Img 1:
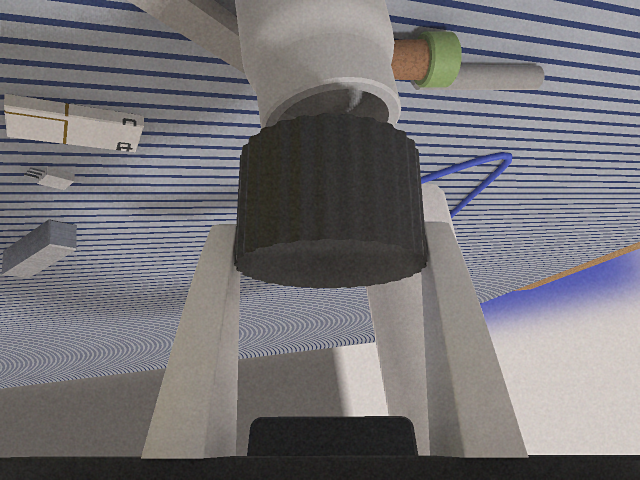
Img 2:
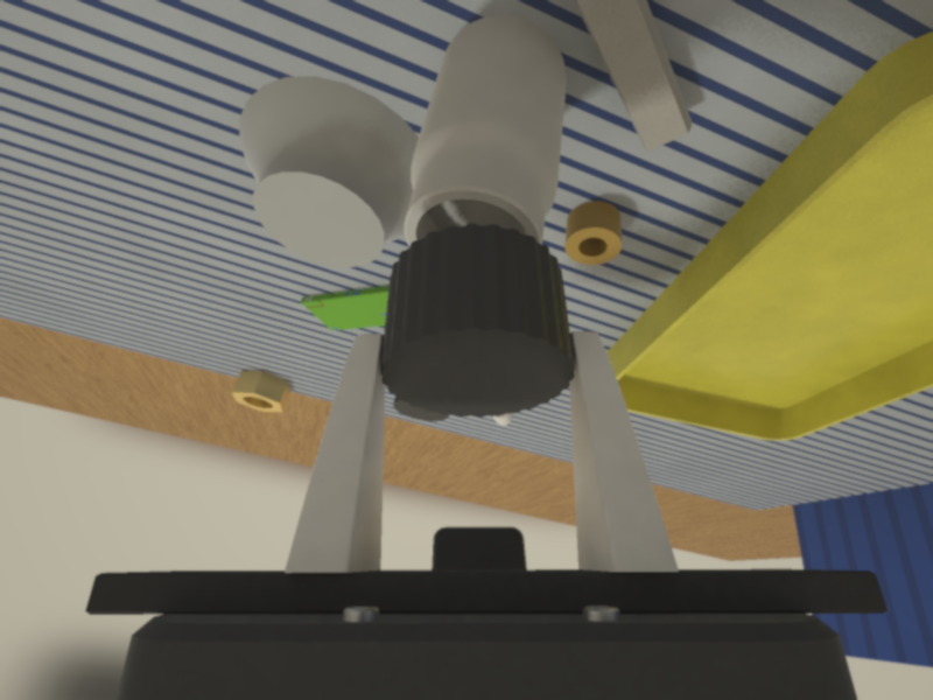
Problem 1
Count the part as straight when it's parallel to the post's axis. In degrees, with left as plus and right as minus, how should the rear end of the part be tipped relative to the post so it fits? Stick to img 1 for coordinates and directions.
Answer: -9°
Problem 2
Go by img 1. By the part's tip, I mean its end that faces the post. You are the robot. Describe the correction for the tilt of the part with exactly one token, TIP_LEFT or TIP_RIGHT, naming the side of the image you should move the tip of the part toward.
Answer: TIP_LEFT
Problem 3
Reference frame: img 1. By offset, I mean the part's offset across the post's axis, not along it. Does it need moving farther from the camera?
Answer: Yes.
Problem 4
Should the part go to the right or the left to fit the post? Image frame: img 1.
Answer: It should go to the right.
